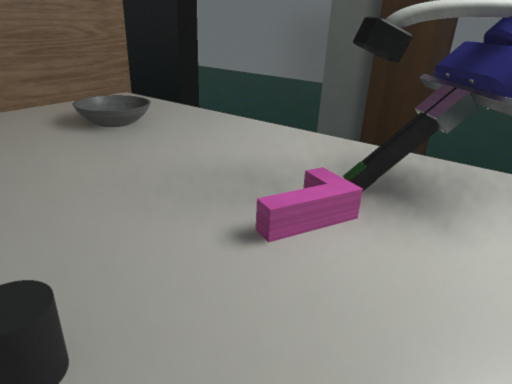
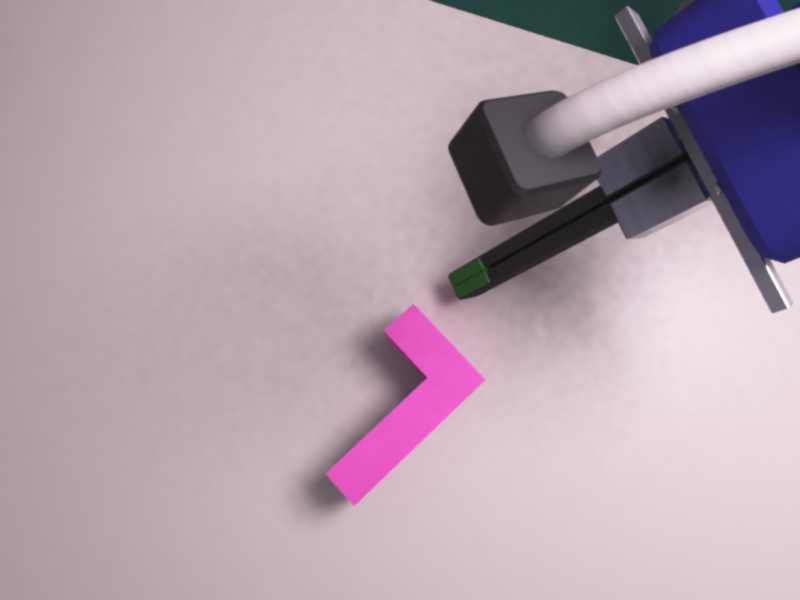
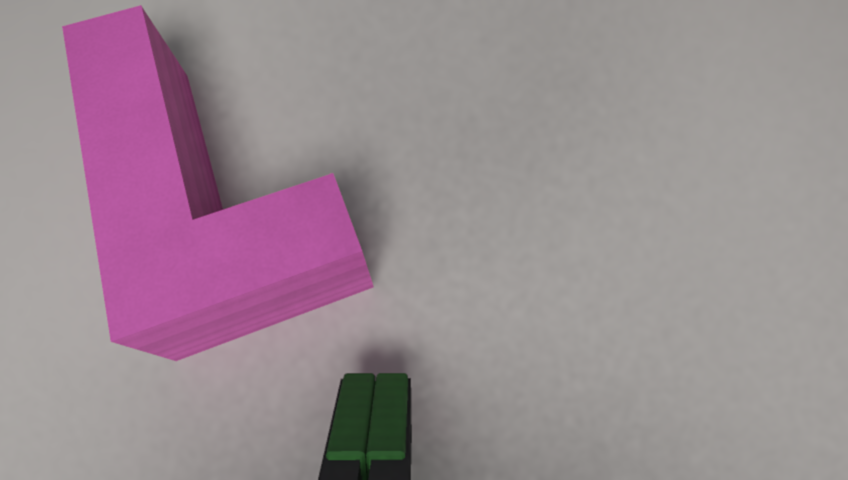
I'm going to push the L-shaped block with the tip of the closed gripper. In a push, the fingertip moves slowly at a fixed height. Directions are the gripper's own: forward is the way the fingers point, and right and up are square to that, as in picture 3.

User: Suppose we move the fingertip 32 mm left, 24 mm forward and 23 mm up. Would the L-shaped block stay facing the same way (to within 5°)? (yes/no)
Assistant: yes

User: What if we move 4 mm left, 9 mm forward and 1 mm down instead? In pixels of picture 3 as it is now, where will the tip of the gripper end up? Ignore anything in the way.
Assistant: (364, 385)
